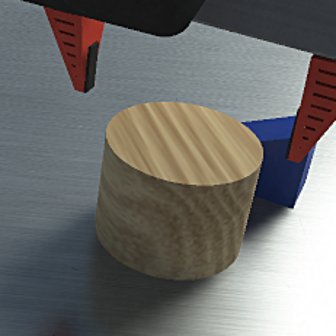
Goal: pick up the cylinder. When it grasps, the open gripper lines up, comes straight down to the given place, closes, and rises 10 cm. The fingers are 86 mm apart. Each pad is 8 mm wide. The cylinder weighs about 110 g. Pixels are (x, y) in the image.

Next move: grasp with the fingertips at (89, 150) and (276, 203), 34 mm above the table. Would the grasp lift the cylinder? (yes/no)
yes
